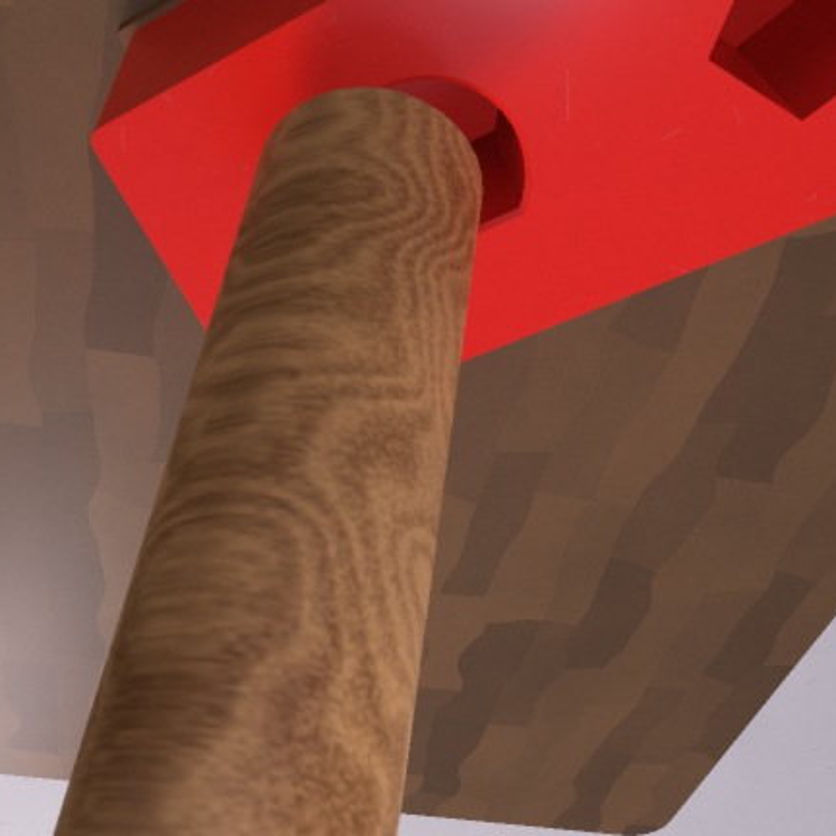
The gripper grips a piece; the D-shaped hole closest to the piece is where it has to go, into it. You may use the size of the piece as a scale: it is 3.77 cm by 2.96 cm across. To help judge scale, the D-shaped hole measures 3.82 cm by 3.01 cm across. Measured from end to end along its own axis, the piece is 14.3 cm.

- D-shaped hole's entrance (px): (417, 194)
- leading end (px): (367, 192)
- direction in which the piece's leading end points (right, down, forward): [0.20, -0.85, 0.48]
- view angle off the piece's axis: 39°
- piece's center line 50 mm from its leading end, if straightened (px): (382, 358)
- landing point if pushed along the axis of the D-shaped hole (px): (364, 162)
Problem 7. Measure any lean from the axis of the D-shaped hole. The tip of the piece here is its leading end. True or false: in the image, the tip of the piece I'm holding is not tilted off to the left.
True
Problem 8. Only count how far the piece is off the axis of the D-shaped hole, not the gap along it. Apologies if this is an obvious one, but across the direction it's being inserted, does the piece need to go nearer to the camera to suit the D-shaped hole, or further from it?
further
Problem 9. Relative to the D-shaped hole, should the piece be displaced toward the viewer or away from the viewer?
Away from the viewer
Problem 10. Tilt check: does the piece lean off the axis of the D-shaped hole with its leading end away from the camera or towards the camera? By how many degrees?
towards, 13°
